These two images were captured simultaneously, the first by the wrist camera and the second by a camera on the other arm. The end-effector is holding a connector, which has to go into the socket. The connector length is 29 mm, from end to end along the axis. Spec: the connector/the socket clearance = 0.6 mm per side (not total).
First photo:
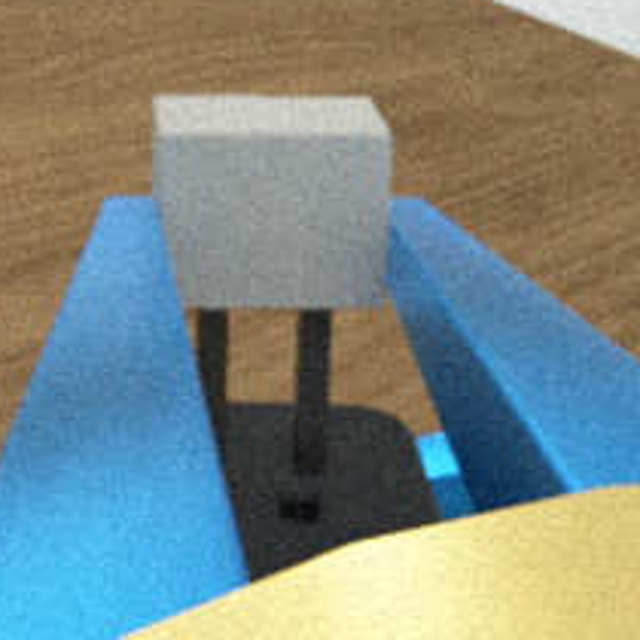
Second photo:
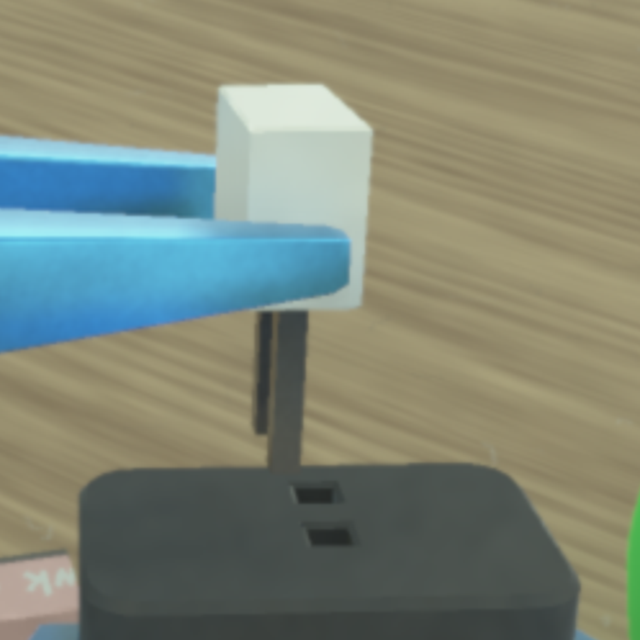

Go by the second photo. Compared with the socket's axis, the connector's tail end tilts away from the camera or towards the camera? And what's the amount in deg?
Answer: 0.2° away
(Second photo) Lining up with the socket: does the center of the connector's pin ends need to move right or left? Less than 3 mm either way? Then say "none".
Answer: right
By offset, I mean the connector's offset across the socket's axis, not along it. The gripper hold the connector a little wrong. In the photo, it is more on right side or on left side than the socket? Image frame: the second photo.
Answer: Left side
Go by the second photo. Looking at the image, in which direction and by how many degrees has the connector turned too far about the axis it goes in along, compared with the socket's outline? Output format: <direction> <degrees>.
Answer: counterclockwise 3.0
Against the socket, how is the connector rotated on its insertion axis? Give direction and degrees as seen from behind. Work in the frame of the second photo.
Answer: Anticlockwise 3.0°
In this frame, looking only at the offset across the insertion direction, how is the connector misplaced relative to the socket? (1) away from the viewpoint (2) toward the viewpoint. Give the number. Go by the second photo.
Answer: 2
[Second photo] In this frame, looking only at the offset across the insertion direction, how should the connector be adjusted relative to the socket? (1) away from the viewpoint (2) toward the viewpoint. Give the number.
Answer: 1
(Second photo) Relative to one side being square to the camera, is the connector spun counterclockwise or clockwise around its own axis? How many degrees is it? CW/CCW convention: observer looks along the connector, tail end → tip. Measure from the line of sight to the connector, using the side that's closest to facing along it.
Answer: 11.0° counterclockwise
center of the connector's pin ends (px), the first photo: [258, 465]
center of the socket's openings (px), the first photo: [252, 505]
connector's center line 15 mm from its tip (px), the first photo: [263, 289]
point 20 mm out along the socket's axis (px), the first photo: [260, 280]
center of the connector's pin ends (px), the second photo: [274, 448]
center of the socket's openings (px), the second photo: [323, 512]
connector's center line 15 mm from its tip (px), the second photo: [282, 280]
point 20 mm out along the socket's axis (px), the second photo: [332, 292]
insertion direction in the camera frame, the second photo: [0.01, 0.93, 0.36]
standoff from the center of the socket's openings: 6.1 mm
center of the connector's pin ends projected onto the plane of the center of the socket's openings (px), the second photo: [272, 513]
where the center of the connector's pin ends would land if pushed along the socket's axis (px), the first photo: [256, 534]
